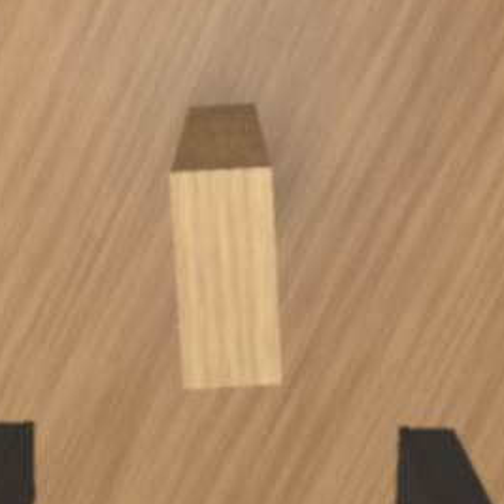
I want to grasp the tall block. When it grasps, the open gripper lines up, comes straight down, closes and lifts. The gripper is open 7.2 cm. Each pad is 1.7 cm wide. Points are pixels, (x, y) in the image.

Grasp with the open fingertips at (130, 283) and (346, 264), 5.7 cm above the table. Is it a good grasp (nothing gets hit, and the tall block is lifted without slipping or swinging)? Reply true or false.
true
